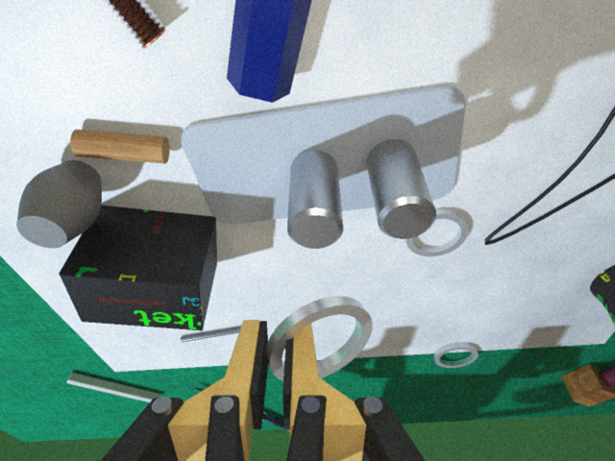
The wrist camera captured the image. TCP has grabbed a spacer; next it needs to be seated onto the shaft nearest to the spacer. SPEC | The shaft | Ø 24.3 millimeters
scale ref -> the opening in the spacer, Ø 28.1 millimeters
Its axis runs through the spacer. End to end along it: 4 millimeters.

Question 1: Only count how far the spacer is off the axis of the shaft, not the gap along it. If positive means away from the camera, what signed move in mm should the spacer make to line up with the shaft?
+2.0 mm

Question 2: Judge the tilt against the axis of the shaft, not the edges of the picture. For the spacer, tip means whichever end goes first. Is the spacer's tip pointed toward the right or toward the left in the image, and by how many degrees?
Toward the left, 22.5°

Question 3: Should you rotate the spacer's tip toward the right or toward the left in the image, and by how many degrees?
Toward the right, 22.5°

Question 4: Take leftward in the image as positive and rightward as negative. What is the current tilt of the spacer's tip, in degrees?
22.5°

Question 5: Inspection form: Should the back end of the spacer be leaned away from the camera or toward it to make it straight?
The back end should be leaned 6.2° away from the camera.
